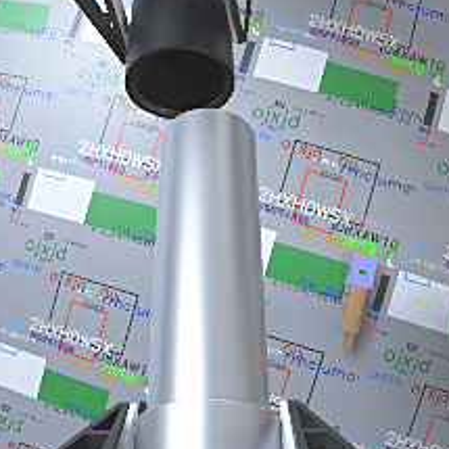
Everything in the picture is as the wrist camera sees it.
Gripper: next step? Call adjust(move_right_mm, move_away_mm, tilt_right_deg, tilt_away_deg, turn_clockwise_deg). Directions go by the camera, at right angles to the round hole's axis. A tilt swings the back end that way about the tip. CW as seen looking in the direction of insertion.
adjust(-9.3, -0.1, 1, 6, 0)
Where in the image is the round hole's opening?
[179, 84]
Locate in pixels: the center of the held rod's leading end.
[208, 142]
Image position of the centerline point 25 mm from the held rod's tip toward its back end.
[208, 203]
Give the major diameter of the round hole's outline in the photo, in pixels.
91
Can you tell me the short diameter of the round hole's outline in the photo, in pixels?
61
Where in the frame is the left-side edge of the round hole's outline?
[134, 85]
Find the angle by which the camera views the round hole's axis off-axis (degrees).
47
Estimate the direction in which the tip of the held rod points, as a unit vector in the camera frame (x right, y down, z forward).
[0.01, -0.89, 0.46]
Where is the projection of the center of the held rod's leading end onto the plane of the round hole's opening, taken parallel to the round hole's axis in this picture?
[207, 84]
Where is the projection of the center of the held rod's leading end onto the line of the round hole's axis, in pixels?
[179, 142]
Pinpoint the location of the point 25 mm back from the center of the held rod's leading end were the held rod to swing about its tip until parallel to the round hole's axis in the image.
[209, 208]
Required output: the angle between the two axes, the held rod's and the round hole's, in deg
6
